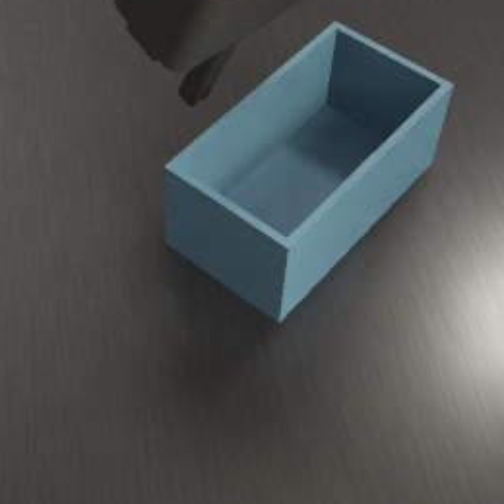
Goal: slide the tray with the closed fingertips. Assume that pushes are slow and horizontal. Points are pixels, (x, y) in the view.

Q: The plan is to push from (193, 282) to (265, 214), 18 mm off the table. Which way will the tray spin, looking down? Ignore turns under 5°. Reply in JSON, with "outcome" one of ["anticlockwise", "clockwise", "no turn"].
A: {"outcome": "no turn"}
